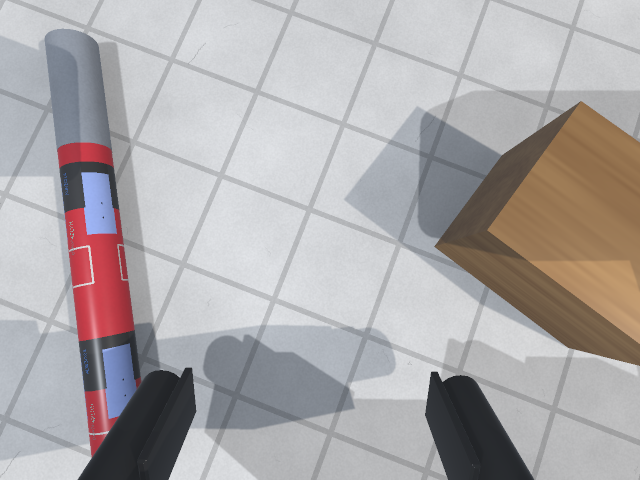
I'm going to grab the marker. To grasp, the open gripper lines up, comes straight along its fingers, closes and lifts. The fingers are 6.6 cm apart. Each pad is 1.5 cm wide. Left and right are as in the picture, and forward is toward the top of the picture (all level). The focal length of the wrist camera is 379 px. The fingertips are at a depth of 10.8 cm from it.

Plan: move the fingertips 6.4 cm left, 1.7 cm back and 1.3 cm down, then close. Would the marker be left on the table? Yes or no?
No
